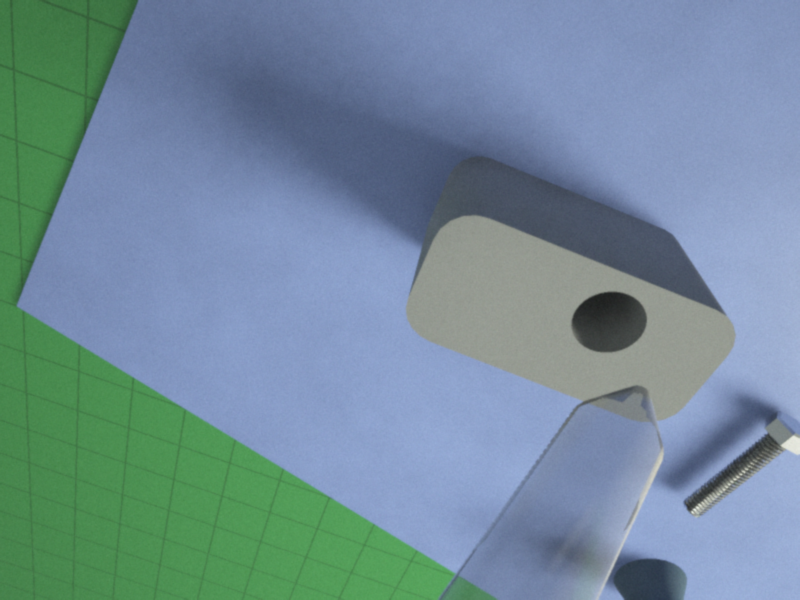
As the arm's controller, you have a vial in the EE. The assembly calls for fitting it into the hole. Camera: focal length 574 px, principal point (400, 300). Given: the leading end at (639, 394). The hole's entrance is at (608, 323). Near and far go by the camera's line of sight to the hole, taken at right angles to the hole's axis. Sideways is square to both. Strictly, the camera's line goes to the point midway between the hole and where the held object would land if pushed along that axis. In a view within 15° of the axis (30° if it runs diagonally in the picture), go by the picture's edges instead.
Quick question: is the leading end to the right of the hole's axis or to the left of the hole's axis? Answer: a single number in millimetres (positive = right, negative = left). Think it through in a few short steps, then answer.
Leading end at (639, 394), hole at (608, 323)
Gap along the axis ≈ 36.5 mm
Pushed straight in, it lands at (613, 317)
Its miss has a component of 6.7 px right
Scale that way ≈ 3.49 px/mm
Offset = 6.7 / 3.49 = 1.9 mm
Answer: 1.9
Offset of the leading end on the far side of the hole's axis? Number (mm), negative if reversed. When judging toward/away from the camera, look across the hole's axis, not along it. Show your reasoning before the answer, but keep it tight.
Leading end at (639, 394), hole at (608, 323)
Gap along the axis ≈ 36.5 mm
Pushed straight in, it lands at (613, 317)
Its miss has a component of 4.1 px to the near side
Scale that way ≈ 2.79 px/mm
Offset = 4.1 / 2.79 = 1.5 mm
Answer: -1.5
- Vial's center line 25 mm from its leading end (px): (604, 454)
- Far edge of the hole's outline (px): (617, 351)
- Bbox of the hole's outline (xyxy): [571, 291, 646, 352]
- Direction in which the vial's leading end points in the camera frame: [0.59, -0.41, 0.69]
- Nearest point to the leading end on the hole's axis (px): (632, 400)
